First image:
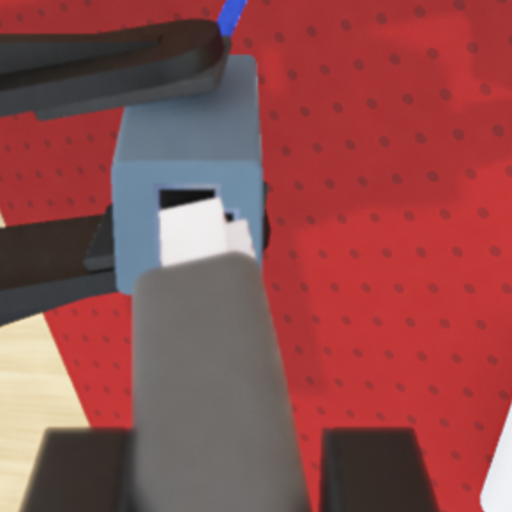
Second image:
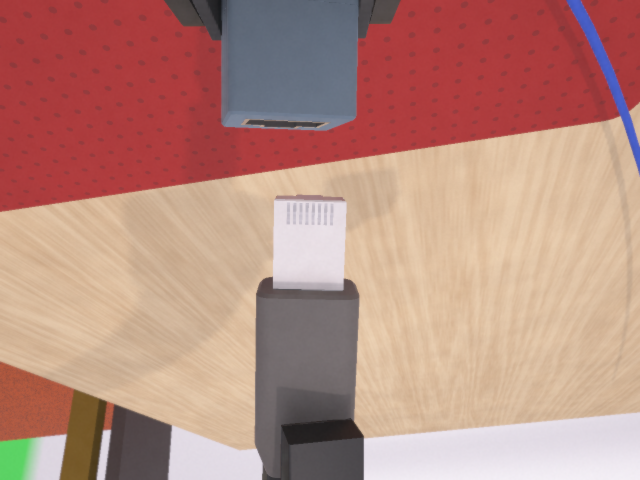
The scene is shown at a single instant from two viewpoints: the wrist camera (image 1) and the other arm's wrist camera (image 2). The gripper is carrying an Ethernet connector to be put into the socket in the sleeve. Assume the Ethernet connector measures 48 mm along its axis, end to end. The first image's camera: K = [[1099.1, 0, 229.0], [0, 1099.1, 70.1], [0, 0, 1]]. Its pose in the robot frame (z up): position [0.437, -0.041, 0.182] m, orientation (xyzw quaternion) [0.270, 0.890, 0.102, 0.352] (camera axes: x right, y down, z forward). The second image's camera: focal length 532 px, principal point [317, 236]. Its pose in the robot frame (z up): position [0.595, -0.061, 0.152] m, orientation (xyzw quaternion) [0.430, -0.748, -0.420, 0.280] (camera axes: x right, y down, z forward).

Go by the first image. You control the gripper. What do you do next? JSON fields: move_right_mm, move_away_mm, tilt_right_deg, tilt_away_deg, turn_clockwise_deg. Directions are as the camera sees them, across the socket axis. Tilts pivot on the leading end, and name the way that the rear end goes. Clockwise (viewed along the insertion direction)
{"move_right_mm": -1.7, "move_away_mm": 4.9, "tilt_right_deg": -4, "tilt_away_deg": 0, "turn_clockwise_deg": 12}

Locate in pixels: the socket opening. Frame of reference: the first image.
[188, 231]

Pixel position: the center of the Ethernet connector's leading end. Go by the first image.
[201, 248]

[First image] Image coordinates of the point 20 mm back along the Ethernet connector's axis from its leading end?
[213, 361]

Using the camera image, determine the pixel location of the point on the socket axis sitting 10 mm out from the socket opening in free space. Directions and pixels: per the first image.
[185, 276]

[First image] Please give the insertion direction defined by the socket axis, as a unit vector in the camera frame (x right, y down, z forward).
[0.00, -0.38, 0.93]

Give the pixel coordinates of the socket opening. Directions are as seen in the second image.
[284, 123]

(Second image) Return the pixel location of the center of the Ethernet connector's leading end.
[310, 197]

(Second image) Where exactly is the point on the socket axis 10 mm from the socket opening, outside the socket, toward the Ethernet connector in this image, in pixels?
[284, 186]

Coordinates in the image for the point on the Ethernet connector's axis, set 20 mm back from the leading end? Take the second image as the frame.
[307, 313]

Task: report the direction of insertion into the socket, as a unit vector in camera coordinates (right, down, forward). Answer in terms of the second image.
[0.01, -1.00, -0.10]

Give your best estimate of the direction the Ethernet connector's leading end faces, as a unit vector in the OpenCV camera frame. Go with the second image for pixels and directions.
[0.03, -0.98, -0.17]

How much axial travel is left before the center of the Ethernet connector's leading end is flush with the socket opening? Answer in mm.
12 mm

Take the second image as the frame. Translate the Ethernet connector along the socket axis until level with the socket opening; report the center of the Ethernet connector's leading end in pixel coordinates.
[311, 125]

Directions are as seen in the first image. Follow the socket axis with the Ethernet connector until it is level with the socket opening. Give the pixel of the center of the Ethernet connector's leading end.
[203, 196]

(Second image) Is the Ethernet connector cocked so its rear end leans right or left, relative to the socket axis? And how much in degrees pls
1 degree left
